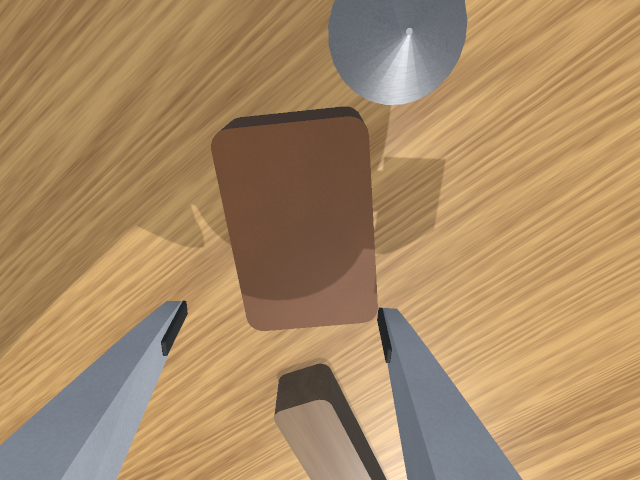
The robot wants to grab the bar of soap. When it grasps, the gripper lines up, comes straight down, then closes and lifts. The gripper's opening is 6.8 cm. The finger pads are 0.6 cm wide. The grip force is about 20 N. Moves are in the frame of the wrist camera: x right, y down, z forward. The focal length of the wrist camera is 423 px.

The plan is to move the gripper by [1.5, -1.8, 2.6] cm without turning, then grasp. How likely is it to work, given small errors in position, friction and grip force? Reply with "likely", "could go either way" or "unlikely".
could go either way
